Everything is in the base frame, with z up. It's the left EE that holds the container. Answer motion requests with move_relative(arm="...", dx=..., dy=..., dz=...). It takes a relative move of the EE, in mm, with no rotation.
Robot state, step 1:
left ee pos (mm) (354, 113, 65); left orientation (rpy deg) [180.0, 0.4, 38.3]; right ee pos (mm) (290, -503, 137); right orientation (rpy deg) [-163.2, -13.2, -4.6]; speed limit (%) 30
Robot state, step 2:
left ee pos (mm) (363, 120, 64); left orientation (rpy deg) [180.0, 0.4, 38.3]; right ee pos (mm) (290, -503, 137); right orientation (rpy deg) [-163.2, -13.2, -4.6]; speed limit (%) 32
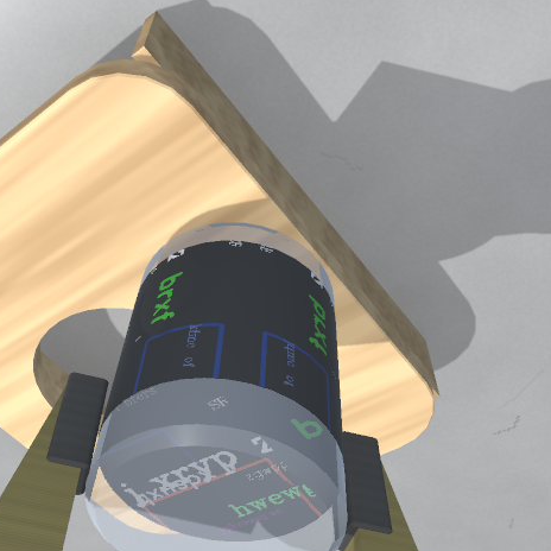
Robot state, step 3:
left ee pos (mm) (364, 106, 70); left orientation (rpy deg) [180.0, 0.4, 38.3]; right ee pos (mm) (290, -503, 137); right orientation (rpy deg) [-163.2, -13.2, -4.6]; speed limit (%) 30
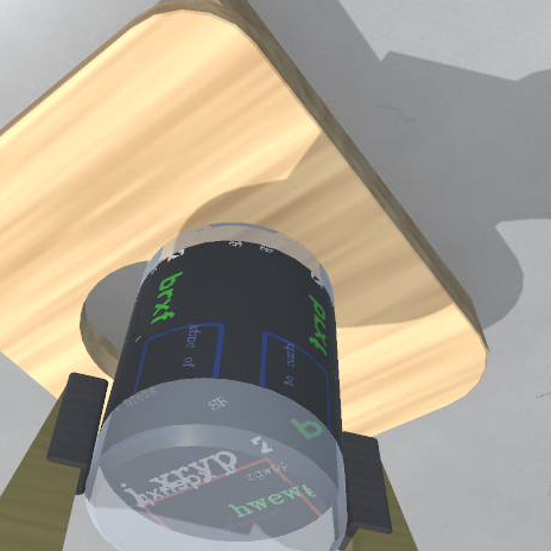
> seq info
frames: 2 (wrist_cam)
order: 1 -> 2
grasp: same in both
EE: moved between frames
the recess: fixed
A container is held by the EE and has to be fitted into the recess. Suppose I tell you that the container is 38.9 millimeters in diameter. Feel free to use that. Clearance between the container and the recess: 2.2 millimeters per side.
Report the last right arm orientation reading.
[-163.2, -13.2, -4.6]
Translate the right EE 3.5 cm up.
move_relative(arm="right", dx=0, dy=0, dz=35)
